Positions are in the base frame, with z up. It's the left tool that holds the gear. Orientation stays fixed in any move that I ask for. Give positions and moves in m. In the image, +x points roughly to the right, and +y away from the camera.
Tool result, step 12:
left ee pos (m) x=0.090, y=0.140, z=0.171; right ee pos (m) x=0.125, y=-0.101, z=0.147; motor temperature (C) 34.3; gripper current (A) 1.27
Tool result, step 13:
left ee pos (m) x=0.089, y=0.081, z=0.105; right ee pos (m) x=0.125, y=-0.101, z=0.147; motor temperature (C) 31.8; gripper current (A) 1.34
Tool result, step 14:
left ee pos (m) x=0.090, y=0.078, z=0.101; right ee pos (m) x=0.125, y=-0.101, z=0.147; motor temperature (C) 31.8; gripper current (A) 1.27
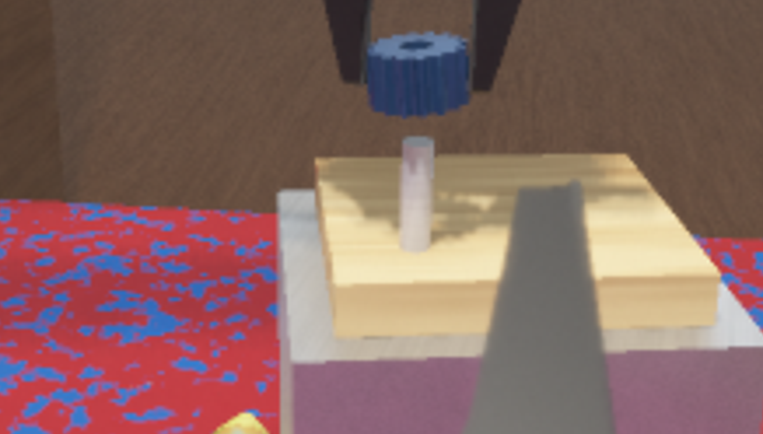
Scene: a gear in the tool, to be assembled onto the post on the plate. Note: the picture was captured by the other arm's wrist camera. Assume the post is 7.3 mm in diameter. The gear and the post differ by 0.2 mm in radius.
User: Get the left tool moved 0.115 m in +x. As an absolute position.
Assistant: x=0.205, y=0.078, z=0.101
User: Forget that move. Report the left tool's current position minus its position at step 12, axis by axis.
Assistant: x=0.000, y=-0.062, z=-0.070
